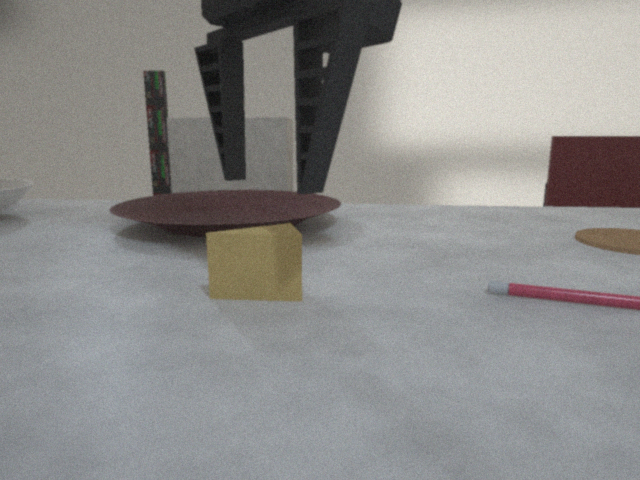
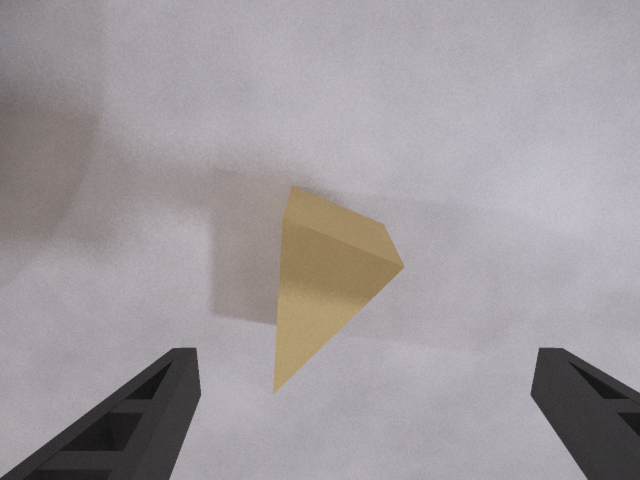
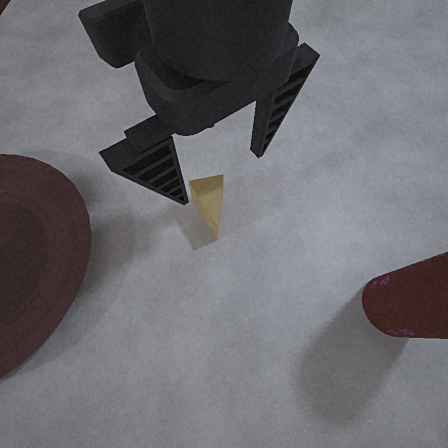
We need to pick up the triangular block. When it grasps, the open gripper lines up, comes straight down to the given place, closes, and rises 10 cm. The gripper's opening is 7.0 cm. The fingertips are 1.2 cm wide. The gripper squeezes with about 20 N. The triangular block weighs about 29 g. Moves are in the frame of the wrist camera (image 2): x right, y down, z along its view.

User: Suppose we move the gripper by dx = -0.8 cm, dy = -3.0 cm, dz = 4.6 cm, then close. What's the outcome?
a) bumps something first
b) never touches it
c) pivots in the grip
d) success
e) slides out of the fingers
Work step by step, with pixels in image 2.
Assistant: Open fingertips: (213, 231) and (436, 231)
Their height above the table: 1.1 cm
Way in: clear.
The fingers overlap it by 2.7 cm from their tips.
Width at the pads: 3.2 cm
Once gripped, the pads press on it head-on.
Weight: about 29 g
Center of mass: (318, 269), 1.2 cm horizontally from the middle of where it's gripped
The pads can hold that.
Answer: d

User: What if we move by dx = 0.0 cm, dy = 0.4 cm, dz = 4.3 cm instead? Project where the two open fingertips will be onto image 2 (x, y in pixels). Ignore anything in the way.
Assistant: (237, 343) and (465, 343)

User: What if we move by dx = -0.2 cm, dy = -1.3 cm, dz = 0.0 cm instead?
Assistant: (188, 307) and (524, 307)

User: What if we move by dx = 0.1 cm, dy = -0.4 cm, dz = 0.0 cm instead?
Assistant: (202, 354) and (538, 354)

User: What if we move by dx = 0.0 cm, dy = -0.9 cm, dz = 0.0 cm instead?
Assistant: (198, 329) and (534, 329)

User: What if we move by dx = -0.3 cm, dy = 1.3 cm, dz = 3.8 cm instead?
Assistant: (225, 376) and (462, 376)

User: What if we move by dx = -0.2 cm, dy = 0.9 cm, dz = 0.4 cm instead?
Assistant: (195, 409) and (518, 409)

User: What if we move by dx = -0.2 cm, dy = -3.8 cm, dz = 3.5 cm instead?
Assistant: (224, 202) and (467, 202)
